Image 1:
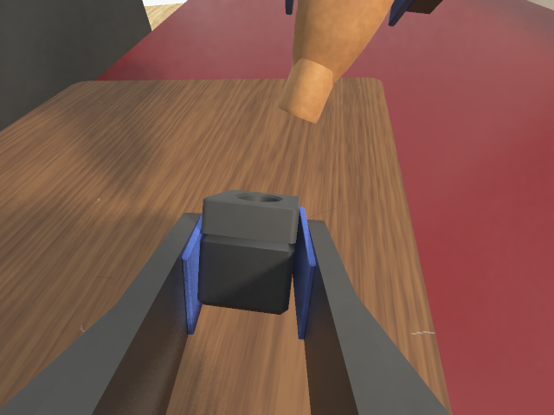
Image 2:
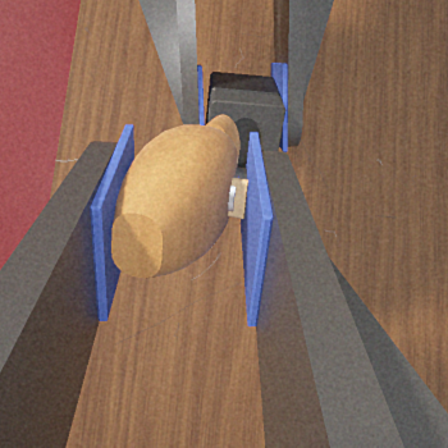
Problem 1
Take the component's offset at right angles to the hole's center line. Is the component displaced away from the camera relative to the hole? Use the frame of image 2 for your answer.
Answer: No
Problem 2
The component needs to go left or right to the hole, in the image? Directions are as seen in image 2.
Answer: Right
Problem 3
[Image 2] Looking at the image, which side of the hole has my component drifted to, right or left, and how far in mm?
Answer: Left, 5.3 mm
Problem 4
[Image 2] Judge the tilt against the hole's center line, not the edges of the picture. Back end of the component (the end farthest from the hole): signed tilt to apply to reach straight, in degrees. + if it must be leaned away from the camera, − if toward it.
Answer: 14°
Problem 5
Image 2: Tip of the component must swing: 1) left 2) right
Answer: 1
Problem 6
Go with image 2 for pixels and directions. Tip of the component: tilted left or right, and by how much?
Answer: Right by 14°
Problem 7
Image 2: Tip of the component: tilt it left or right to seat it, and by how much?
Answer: Left by 14°
